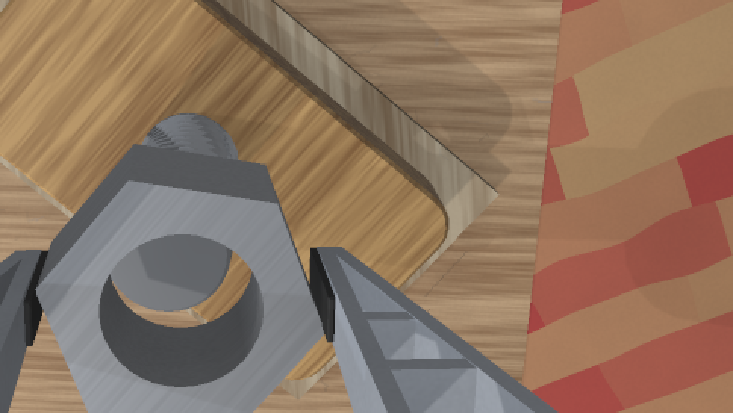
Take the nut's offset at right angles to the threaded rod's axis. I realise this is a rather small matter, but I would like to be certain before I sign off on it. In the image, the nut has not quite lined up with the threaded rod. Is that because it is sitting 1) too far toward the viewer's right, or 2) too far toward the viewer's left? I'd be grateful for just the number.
1
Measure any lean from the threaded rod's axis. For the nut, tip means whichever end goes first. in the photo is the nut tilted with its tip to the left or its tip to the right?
left
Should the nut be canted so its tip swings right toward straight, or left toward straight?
Right
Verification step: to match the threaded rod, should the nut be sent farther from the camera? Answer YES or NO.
YES
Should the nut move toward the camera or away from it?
away
